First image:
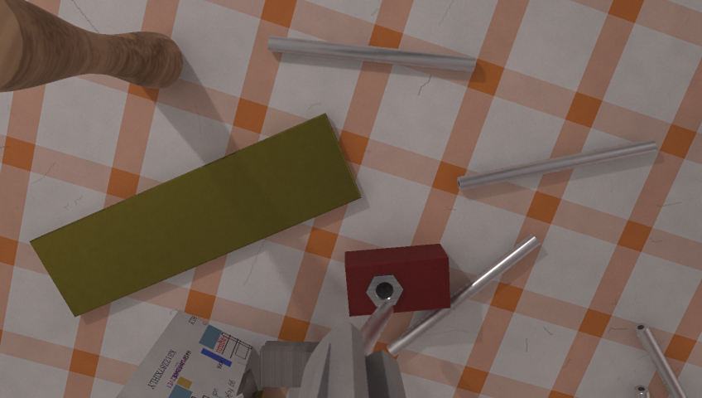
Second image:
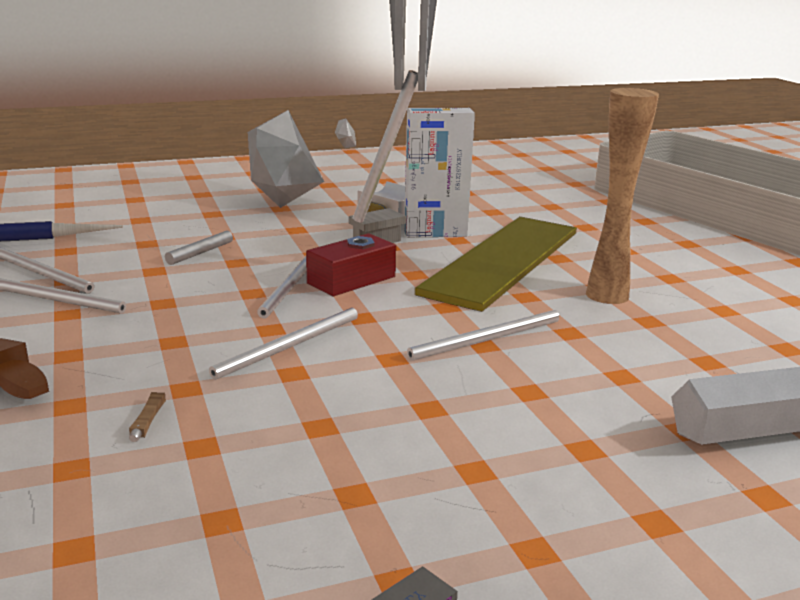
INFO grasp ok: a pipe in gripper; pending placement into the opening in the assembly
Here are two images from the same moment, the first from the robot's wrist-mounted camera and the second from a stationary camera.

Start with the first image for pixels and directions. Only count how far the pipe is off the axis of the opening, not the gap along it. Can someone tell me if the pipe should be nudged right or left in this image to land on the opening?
It should be nudged right.
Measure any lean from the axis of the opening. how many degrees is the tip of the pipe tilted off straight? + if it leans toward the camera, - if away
-19°
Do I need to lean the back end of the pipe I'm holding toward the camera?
No.
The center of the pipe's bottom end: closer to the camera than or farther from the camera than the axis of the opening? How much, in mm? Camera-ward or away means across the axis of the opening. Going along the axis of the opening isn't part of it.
4 mm farther
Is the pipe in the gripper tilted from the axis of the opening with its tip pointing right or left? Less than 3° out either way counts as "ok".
Right
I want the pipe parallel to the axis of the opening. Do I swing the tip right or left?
Left
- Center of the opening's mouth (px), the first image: [384, 291]
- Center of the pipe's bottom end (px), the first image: [385, 309]
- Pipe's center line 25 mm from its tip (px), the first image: [379, 318]
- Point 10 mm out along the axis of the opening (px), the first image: [386, 299]
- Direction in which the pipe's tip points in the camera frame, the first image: [0.17, 0.07, 0.98]
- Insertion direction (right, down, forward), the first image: [-0.02, -0.23, 0.97]
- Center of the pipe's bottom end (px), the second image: [357, 219]
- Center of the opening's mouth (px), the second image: [360, 240]
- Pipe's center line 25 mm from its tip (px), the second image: [371, 185]
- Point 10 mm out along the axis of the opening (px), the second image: [360, 226]
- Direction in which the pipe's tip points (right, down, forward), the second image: [-0.35, 0.80, 0.49]
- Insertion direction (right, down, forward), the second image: [-0.03, 0.91, 0.41]
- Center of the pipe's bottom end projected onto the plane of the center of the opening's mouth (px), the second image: [357, 239]
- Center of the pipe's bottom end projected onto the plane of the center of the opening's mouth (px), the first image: [383, 298]
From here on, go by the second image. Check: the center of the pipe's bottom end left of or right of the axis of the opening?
Left
